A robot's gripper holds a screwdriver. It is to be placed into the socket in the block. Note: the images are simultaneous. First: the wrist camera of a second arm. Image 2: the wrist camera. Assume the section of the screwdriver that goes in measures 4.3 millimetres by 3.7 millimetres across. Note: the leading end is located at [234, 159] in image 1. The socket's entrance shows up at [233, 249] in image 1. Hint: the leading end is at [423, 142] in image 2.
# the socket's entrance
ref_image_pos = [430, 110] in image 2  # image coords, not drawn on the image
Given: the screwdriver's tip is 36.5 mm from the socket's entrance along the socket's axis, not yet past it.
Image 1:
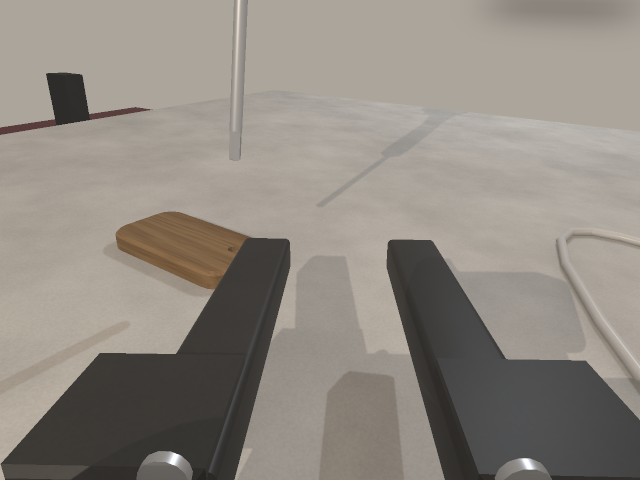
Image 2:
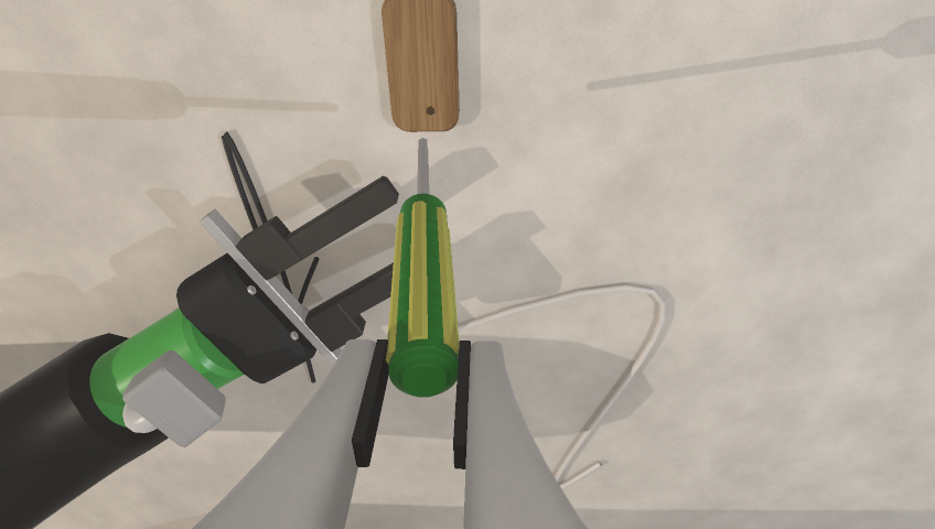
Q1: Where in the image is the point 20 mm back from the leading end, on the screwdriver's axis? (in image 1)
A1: [237, 101]

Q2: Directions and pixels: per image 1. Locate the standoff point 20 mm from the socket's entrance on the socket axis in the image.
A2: [231, 201]

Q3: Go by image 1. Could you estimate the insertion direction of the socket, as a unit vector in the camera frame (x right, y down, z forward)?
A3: [-0.06, 0.90, 0.42]

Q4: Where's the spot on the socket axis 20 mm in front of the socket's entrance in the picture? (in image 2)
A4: [426, 124]

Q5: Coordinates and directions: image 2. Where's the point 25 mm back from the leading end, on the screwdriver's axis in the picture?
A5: [423, 164]

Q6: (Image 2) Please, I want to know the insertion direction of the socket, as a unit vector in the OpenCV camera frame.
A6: [0.03, -0.55, 0.83]

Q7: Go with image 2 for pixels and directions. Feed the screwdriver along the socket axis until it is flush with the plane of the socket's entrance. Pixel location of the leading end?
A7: [430, 115]

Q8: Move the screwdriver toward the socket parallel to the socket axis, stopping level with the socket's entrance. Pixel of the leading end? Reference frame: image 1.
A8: [237, 250]

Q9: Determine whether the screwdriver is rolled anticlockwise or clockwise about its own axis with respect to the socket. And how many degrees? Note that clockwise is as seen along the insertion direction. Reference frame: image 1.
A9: Can't tell exactly from this view: somewhere between 27 degrees clockwise and 3 degrees anticlockwise. I'd look again from closer, or from another side.

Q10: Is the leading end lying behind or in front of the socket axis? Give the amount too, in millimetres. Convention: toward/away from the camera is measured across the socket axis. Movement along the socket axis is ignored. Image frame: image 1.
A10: 2 mm in front

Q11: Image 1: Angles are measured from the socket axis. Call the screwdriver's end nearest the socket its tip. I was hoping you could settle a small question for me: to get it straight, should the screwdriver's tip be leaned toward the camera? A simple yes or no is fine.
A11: No

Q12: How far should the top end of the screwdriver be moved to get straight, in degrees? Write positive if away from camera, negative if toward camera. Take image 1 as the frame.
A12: -4°

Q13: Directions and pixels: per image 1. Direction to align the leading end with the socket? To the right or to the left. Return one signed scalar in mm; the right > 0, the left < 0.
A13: -2

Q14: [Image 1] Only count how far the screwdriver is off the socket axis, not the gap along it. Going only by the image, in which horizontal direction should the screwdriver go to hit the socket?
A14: Leftward

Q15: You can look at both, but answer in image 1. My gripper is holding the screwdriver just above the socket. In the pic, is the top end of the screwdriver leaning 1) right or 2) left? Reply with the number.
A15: 1

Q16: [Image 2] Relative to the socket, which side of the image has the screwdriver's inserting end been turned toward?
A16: Left

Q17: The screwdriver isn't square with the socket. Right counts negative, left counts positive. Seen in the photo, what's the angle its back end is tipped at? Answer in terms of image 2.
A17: -5°
